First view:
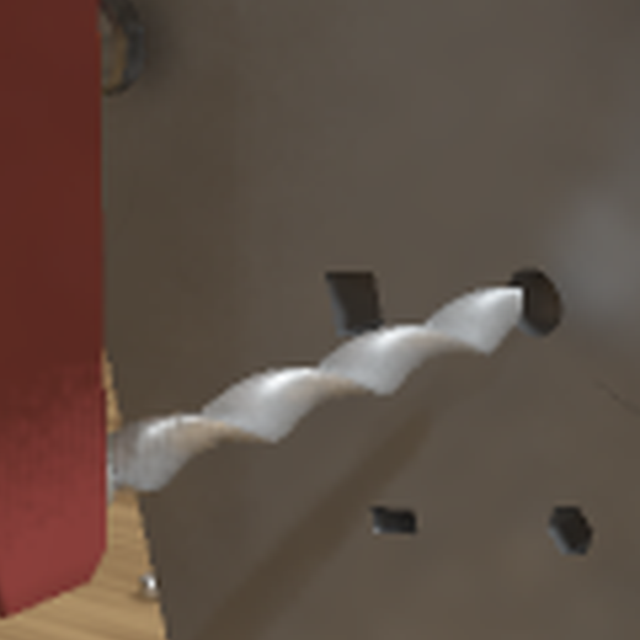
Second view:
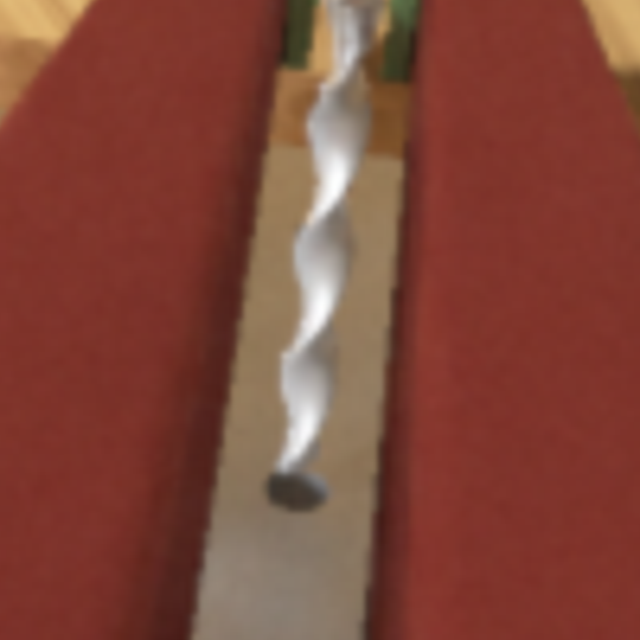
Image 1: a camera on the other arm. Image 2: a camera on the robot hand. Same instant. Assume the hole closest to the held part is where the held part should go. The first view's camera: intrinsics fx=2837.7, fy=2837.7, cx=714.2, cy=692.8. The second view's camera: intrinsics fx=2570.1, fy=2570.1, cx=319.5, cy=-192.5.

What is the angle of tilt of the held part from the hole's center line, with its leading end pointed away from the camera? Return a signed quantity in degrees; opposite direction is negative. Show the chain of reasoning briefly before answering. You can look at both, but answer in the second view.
Leading end at (299, 458)
30 mm back along its center line: (352, 16)
If it were straight, that would be at (352, 16)
The difference has a component of 0.0 px away from the camera
At about 9.37 px/mm, that's 0.0 / 9.37 = 0.0 mm
Its tail end leans asin(0.0 / 30) = 0° that way
Answer: 0

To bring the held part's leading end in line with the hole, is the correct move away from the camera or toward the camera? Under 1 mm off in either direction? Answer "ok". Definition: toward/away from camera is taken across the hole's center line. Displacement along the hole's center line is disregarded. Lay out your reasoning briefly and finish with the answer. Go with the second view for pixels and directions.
The second view: leading end at (299, 458), hole at (296, 489)
The first view: leading end at (508, 312), hole at (533, 303)
Let g be the gap along the axis, d the offset away from the second view's camera, and s the offset to the right in the second view
s ≈ -0.1 mm
In the second view it looks 1.8 mm out along the axis: 0.76 g + 0.65 d = 1.8
In the first view it looks -0.1 mm across the axis (down is positive): 0.96 d - 0.29 s = -0.1
Solving: g = 2.5 mm, d = -0.1 mm
Answer: ok
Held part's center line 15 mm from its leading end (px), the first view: (326, 384)
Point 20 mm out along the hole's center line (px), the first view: (291, 399)
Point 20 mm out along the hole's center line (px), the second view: (330, 207)
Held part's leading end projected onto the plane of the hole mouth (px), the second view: (295, 490)
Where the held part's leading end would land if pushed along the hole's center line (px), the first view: (534, 301)

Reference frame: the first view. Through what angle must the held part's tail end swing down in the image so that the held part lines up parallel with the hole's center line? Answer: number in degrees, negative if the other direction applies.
0
